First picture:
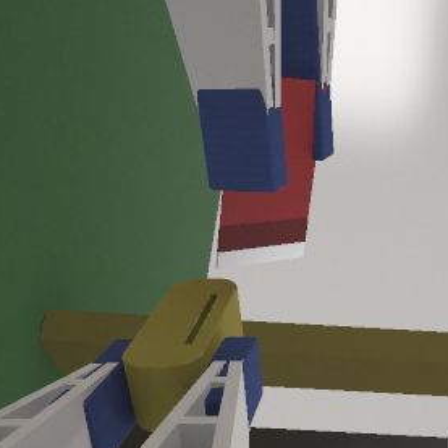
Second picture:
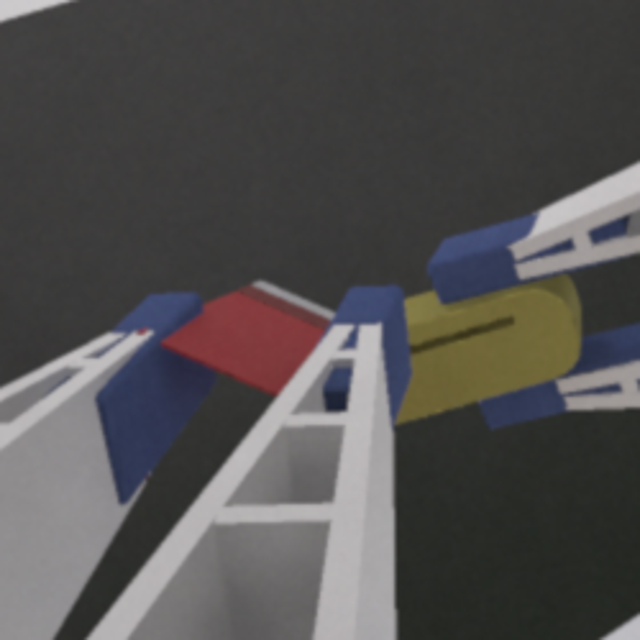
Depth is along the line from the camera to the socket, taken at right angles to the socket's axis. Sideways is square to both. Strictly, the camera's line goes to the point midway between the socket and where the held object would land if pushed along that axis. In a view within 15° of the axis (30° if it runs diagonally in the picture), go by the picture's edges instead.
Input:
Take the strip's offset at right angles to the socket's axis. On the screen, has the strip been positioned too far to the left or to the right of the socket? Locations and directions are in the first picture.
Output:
It has been positioned too far to the right.

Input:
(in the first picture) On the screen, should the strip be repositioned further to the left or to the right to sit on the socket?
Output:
It should be repositioned further to the left.

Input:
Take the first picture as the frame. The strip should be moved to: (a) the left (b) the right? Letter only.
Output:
a

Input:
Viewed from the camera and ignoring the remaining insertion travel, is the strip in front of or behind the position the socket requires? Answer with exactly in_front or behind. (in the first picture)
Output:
behind

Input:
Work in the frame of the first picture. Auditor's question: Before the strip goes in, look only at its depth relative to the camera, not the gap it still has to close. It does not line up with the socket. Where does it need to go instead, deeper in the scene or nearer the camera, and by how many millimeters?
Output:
Nearer the camera, 9.4 mm

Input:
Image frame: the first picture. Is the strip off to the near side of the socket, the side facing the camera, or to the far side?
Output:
far

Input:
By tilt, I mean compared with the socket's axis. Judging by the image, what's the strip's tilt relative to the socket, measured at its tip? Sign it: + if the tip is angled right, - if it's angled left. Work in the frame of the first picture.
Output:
-12°

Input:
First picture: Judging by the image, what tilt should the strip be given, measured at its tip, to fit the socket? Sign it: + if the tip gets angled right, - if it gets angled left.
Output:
12°
